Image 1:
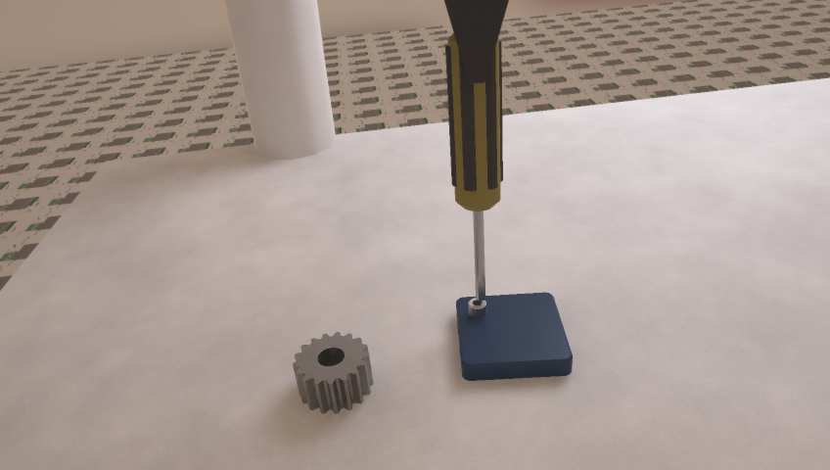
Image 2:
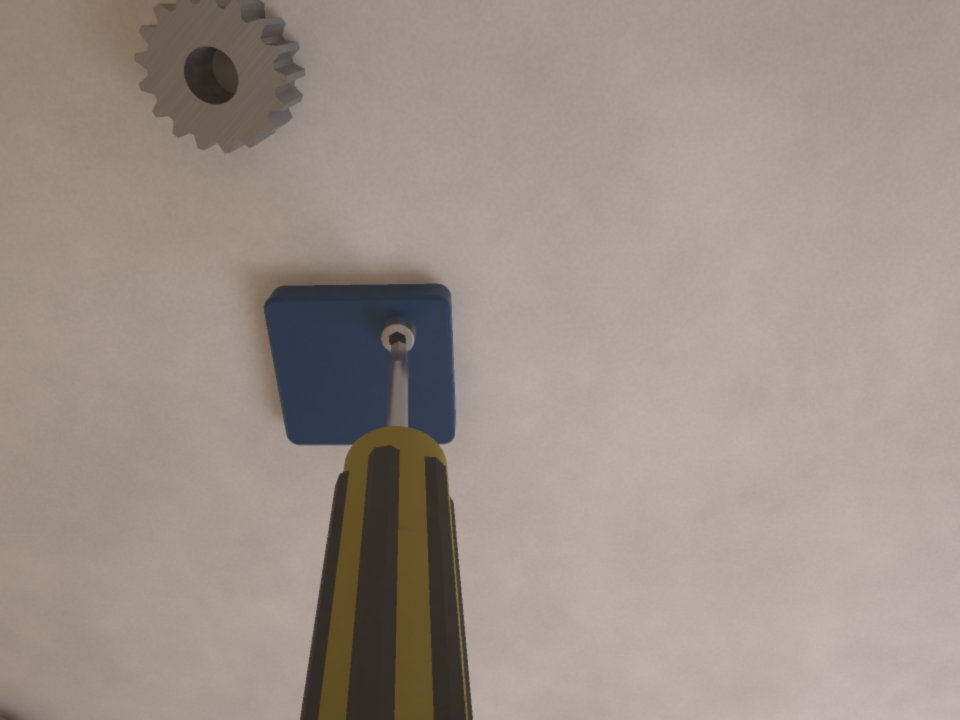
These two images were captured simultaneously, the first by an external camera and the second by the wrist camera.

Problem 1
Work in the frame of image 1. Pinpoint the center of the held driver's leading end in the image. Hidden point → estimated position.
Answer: (480, 298)
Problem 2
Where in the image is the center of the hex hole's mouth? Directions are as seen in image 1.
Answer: (477, 302)
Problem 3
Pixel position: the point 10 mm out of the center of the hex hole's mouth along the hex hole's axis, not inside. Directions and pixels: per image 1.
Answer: (476, 283)
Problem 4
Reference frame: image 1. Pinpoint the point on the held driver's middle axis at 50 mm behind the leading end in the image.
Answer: (477, 191)
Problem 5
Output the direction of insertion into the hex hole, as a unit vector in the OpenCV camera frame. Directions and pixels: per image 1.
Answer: [0.07, 0.86, 0.50]
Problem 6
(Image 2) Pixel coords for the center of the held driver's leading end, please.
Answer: (399, 348)
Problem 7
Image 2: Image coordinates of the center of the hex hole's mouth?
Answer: (397, 340)
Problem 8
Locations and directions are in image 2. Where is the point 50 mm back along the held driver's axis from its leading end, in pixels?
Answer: (395, 479)
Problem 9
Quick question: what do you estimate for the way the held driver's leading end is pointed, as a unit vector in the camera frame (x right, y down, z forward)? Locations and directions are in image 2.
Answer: [-0.08, -0.47, 0.88]
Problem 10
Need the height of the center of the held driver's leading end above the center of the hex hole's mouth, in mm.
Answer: 1.5 mm
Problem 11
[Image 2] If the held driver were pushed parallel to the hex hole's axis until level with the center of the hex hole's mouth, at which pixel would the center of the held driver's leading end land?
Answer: (399, 345)
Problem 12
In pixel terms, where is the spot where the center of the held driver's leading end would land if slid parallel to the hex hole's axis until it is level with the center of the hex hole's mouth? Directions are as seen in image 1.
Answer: (480, 301)
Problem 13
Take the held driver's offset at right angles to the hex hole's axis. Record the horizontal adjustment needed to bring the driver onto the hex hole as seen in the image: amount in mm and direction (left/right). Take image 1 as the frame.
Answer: 1.5 mm left
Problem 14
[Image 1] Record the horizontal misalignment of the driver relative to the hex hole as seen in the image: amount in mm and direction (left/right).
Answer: 1.5 mm right
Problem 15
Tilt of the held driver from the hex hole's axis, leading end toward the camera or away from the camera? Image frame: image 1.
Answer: Toward
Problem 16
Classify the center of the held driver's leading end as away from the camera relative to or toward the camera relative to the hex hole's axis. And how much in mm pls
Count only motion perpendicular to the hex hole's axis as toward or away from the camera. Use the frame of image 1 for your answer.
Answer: Away, 0.6 mm
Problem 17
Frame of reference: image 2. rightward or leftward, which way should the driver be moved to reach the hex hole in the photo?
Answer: leftward
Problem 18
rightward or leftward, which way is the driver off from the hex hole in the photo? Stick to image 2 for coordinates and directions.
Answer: rightward
